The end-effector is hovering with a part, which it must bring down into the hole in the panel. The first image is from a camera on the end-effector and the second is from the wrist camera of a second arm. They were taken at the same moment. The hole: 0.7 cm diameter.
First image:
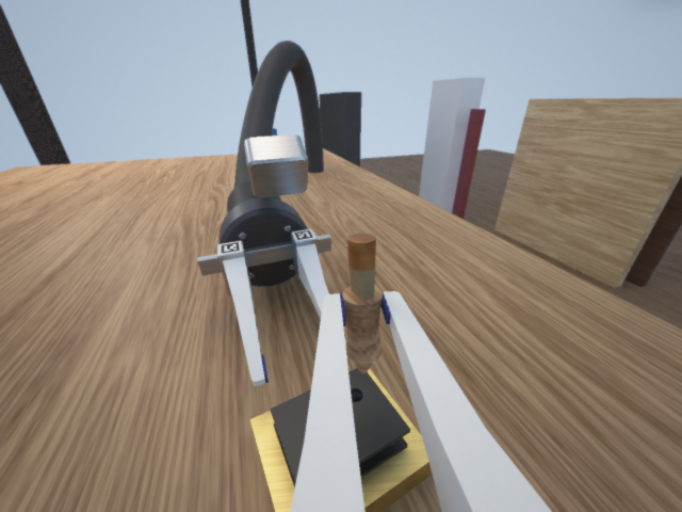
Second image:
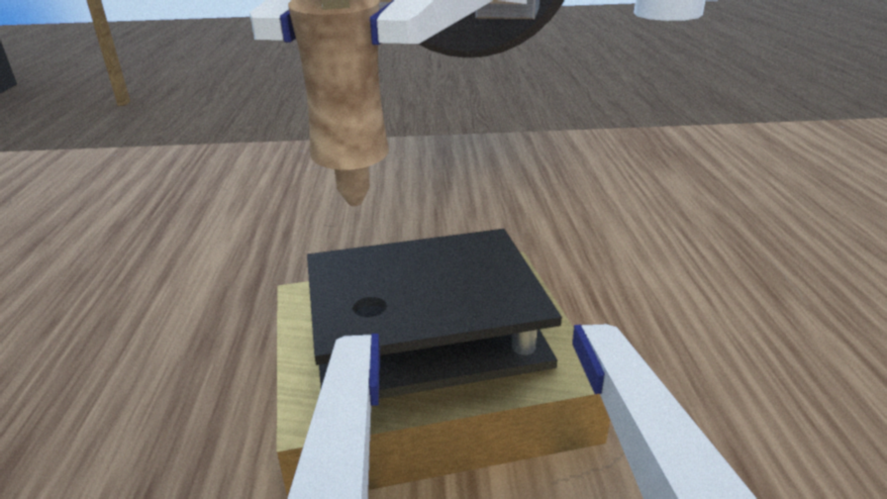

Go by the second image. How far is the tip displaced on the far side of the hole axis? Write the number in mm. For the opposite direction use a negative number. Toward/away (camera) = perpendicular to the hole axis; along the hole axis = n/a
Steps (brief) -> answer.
The second image: tip at (355, 202), hole at (369, 306)
The first image: tip at (363, 371), hole at (355, 395)
Let g be the gap along the axis, d the offset away from the second image's camera, and s the offset to the right in the second image
s ≈ -0.8 mm
In the second image it looks 20.3 mm out along the axis: 0.81 g + 0.59 d = 20.3
In the first image it looks 9.1 mm out along the axis: 0.58 g - 0.71 d - 0.39 s = 9.1
Solving: g = 21.4 mm, d = 5.1 mm
So: 5.1
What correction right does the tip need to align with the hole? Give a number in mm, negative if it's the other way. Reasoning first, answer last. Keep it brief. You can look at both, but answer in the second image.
Tip at (355, 202), hole at (369, 306)
Gap along the axis ≈ 21.3 mm
Pushed straight in, it lands at (364, 292)
Its miss has a component of 3.9 px left
Scale that way ≈ 4.83 px/mm
Offset = 3.9 / 4.83 = 0.8 mm
So: 0.8
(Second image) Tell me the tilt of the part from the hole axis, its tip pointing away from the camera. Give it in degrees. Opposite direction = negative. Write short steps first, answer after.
If it were straight, the part would be seen about 64° from end-on
It's seen about 59° from end-on
Its upper end leans 64 - 59 = 5° towards the camera, so its tip points away from the camera
So: 5
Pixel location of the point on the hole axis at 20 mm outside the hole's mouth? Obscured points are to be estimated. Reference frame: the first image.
(356, 364)
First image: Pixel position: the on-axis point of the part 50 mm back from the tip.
(361, 261)
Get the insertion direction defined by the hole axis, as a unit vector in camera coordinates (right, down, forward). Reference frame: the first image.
[0.01, 0.88, 0.48]
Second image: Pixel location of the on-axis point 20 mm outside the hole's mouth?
(361, 220)
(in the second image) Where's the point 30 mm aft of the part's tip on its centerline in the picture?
(338, 47)
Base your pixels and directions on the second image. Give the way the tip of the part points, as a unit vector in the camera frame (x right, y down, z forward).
[0.02, 0.81, 0.59]
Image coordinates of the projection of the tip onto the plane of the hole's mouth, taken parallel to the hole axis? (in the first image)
(362, 403)
